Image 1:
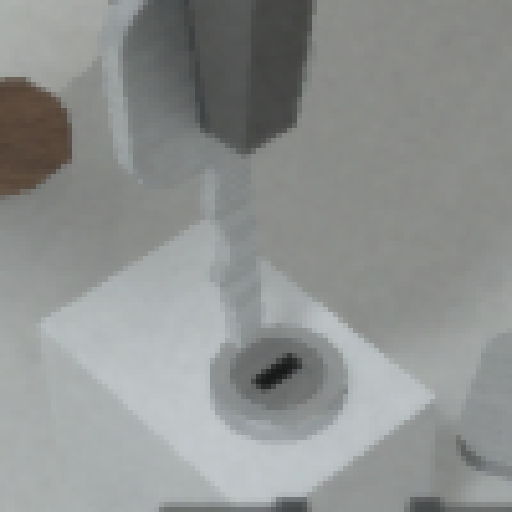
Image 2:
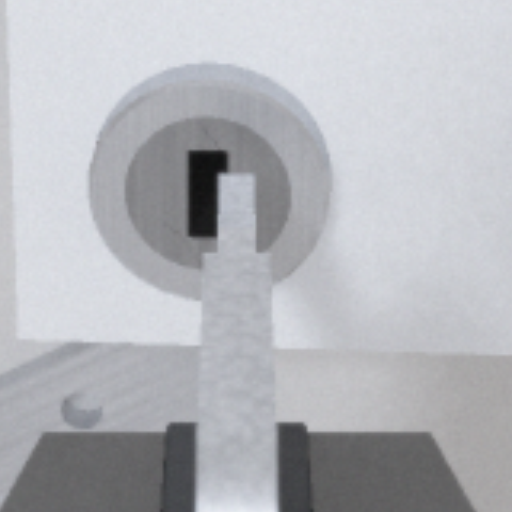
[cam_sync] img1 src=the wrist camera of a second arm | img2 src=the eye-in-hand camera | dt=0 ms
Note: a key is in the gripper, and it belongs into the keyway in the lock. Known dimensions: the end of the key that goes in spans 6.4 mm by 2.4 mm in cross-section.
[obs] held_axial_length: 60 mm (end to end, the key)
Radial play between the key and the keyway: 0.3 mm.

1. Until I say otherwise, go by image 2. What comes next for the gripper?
Tilt the key's back end 4 deg left, pivoting on its tip. Shift the key 2 mm left and 4 mm away from the camera. Then push it straight in.
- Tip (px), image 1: (240, 340)
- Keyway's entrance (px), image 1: (277, 372)
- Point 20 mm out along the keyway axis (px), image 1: (275, 267)
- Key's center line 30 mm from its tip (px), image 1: (222, 162)
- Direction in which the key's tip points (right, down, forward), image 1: [0.03, 0.79, 0.61]
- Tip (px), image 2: (236, 187)
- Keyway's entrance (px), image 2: (207, 194)
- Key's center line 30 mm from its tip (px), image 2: (236, 410)
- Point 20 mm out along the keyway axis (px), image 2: (183, 323)
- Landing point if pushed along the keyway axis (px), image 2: (243, 145)
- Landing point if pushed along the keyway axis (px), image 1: (241, 377)
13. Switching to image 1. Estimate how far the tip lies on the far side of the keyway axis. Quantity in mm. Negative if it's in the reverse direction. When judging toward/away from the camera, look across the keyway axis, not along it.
-1
